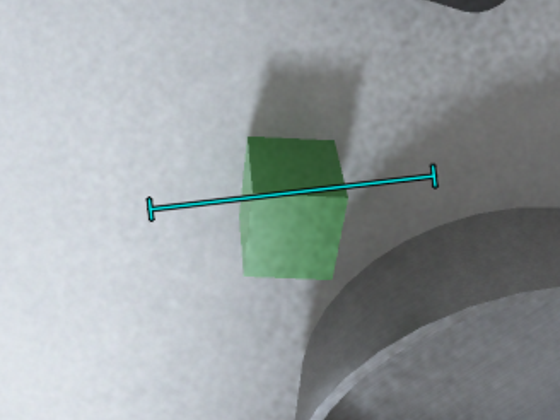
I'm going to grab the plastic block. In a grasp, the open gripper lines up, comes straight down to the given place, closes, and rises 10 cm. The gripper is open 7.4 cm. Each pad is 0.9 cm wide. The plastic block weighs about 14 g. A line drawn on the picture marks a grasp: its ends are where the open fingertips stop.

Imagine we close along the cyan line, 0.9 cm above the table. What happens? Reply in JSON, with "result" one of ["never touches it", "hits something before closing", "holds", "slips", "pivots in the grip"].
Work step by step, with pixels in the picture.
Open fingertips: (150, 209) and (434, 176)
Way in: clear.
The fingers overlap it by 1.9 cm from their tips.
Width at the pads: 2.4 cm
Once gripped, the pads press on it about 10° from head-on.
Weight: about 14 g
Center of mass: (289, 207), 0.1 cm horizontally from the middle of where it's gripped
The pads can hold that.
Answer: {"result": "holds"}
